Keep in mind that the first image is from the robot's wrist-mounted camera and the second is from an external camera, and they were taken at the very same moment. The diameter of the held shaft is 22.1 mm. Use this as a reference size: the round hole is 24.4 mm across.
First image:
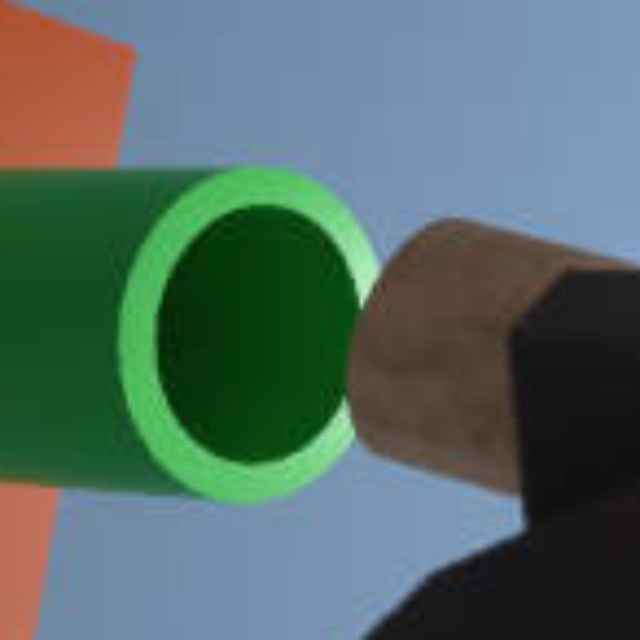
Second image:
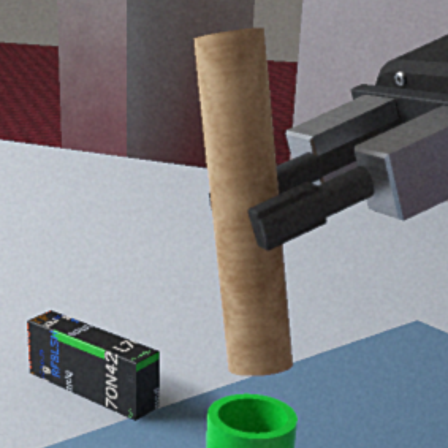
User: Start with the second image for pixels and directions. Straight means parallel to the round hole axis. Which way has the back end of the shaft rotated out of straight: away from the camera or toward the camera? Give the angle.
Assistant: Away from the camera, 12°
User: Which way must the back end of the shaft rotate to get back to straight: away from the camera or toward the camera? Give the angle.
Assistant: Toward the camera, 12°
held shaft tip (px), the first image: (430, 338)
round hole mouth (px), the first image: (266, 334)
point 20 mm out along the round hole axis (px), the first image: (446, 341)
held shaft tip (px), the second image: (260, 367)
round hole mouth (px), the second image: (252, 415)
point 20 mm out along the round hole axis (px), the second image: (255, 365)
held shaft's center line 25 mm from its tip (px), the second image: (253, 296)
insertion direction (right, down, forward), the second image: [0.04, 0.90, 0.44]
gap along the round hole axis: 19.6 mm
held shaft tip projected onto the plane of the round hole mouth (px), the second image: (257, 415)
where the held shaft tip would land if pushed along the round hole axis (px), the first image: (252, 331)
